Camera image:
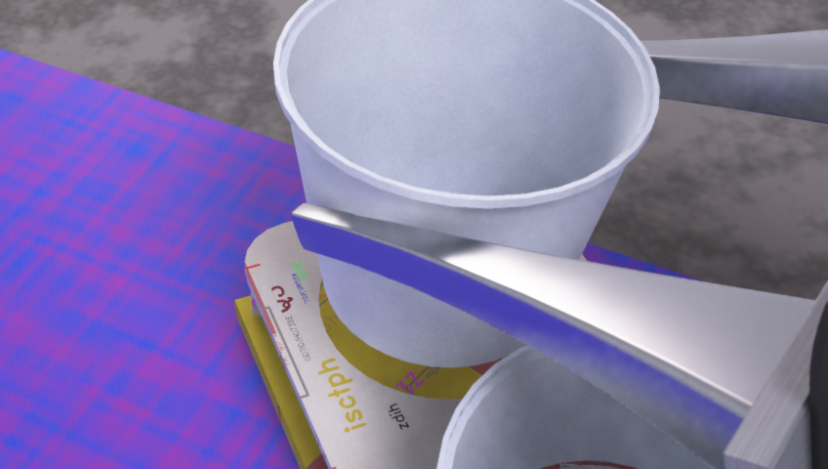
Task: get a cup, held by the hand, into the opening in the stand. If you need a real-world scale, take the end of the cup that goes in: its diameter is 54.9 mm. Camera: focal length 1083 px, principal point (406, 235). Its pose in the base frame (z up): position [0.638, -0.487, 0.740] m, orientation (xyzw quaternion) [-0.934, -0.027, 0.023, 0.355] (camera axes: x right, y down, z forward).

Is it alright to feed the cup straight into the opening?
Yes. It's lined up and straight, so slide it straight in.
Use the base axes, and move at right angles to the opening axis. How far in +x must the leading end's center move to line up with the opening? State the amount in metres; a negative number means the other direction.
0.0005
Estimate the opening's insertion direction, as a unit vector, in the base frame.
[-0.09, -0.04, -1.00]
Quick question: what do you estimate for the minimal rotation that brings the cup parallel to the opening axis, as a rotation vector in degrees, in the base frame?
[0, 0, 0]
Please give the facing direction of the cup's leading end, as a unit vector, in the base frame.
[-0.08, -0.04, -1.00]
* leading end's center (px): (440, 272)
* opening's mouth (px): (439, 299)
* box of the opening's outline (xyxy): [319, 214, 558, 398]
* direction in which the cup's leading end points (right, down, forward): [-0.06, 0.69, 0.72]
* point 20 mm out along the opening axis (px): (447, 242)
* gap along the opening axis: 0.0091 m
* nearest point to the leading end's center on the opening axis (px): (442, 274)
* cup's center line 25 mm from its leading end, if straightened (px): (450, 195)
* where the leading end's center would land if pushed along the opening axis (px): (437, 298)
